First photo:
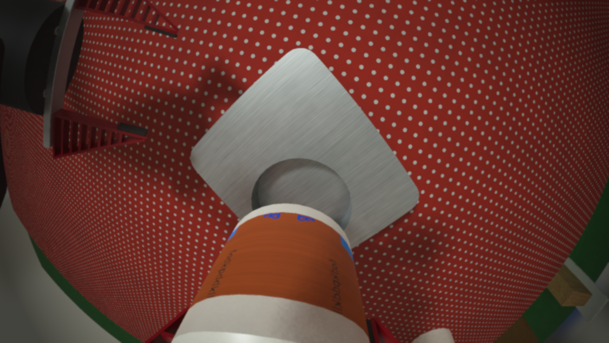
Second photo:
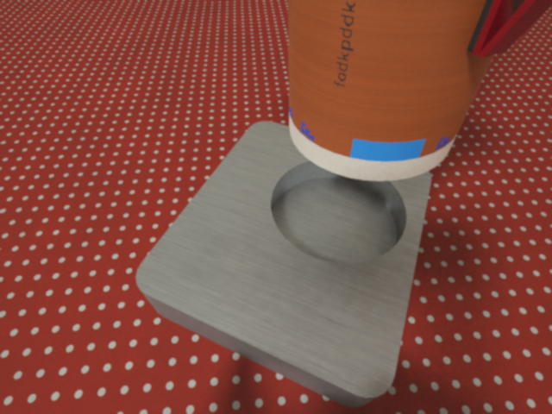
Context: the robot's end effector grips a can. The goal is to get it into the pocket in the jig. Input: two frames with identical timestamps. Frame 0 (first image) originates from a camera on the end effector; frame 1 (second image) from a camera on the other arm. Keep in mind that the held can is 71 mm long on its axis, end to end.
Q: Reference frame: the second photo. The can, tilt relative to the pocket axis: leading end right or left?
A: right

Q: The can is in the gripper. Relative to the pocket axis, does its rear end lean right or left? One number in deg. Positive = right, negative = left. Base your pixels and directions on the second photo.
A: -3

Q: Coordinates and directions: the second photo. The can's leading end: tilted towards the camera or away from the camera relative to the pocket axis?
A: towards

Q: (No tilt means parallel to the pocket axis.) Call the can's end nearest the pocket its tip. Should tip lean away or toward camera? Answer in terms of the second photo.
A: away

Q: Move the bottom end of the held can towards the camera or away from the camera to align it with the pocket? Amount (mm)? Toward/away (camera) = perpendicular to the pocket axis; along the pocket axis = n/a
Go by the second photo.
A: 3.6 mm towards

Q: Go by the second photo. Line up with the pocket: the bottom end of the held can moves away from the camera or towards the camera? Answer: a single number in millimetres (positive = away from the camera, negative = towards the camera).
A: -3.6
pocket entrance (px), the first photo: x=300, y=208
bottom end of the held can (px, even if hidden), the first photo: x=289, y=256
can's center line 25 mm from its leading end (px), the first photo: x=284, y=291
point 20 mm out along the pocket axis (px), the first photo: x=296, y=223
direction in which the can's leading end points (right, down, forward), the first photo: [0.03, -0.29, 0.96]
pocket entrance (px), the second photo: x=337, y=203
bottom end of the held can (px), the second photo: x=366, y=130
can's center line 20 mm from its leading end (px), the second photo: x=376, y=84
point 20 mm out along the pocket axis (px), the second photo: x=344, y=176
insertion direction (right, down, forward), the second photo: [-0.01, 0.62, 0.78]
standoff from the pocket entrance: 44.6 mm
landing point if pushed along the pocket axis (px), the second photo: x=346, y=200
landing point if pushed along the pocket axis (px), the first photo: x=300, y=214

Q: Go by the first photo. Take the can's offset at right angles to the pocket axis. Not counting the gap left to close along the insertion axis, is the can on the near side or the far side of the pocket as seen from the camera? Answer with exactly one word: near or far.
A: far

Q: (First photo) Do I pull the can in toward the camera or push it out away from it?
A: Pull it in toward the camera, 5.3 mm.
